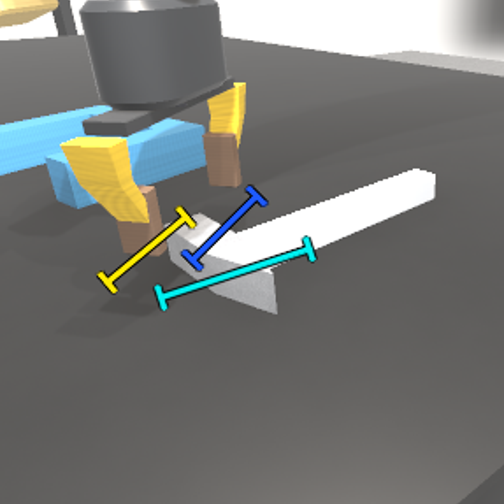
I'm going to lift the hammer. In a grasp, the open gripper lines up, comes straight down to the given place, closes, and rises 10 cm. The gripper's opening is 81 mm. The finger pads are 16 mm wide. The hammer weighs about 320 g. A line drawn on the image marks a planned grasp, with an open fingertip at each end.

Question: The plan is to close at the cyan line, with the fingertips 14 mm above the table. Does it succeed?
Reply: Yes
